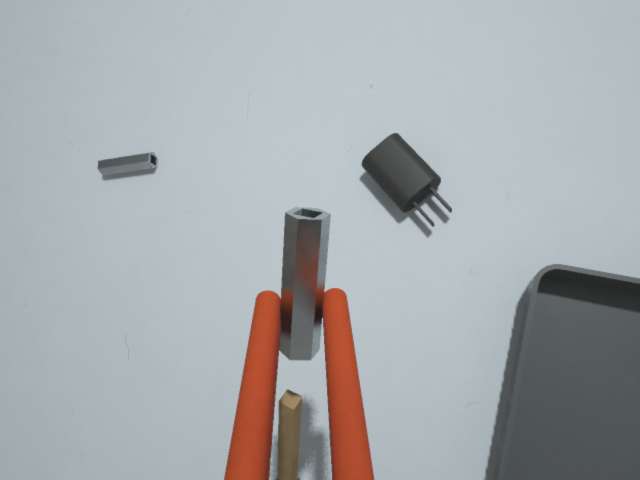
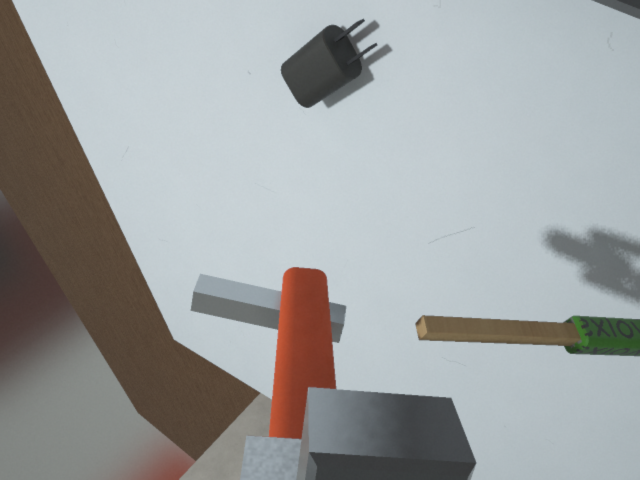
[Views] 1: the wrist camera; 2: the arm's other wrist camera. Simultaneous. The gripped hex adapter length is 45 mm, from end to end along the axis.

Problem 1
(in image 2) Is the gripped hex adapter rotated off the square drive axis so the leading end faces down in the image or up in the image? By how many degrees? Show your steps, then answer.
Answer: Leading end at x=341, y=324
30 mm back along its center line: x=245, y=303
If it were straight, that would be at x=243, y=319
The difference has a component of 16.9 px up in the image
At about 3.41 px/mm, that's 16.9 / 3.41 = 5.0 mm
Its tail end leans asin(5.0 / 30) = 10° that way, so its leading end points down in the image
=> Down, 10°
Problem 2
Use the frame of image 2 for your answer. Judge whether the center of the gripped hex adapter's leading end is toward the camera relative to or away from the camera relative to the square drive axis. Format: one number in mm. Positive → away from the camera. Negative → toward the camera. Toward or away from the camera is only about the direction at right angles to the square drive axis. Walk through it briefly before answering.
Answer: Image 2: leading end at x=341, y=324, square drive at x=420, y=327
Image 1: leading end at x=298, y=350, square drive at x=290, y=399
Let g be the gap along the axis, d the offset away from image 2's camera, and s the offset downward in image 2
s ≈ 0.0 mm
In image 2 it looks 23.5 mm out along the axis: 0.89 g + 0.46 d = 23.5
In image 1 it looks 2.1 mm across the axis (right is positive): -0.58 d - 0.81 s = 2.1
Solving: g = 28.3 mm, d = -3.6 mm
=> -3.6
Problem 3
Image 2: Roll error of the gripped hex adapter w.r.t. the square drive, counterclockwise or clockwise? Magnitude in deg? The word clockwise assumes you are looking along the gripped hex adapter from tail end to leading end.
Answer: Counterclockwise, 3°
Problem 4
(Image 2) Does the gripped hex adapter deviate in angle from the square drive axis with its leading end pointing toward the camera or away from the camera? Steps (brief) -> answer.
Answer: If it were straight, the gripped hex adapter would be seen about 72° from end-on
It's seen about 83° from end-on
Its tail end leans 83 - 72 = 11° away from the camera, so its leading end points toward the camera
=> Toward
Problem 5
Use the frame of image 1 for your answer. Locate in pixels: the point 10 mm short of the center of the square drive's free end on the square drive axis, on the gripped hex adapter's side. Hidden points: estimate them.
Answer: x=291, y=380
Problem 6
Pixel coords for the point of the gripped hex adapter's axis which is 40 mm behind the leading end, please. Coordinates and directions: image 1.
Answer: x=306, y=230
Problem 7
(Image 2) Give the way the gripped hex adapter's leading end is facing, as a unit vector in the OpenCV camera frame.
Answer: [0.98, 0.22, 0.01]
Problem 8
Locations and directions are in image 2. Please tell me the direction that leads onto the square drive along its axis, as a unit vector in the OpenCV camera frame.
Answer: [0.97, 0.09, 0.24]
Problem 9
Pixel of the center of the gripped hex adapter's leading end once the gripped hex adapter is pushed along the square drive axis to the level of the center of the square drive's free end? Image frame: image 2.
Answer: x=426, y=328
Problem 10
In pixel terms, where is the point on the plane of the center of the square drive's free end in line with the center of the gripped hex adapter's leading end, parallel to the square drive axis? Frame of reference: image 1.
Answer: x=296, y=406
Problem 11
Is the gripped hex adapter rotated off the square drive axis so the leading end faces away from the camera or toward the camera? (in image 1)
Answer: Toward
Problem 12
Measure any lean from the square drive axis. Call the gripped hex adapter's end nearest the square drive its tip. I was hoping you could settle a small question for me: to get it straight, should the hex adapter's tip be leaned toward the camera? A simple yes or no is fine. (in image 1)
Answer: No
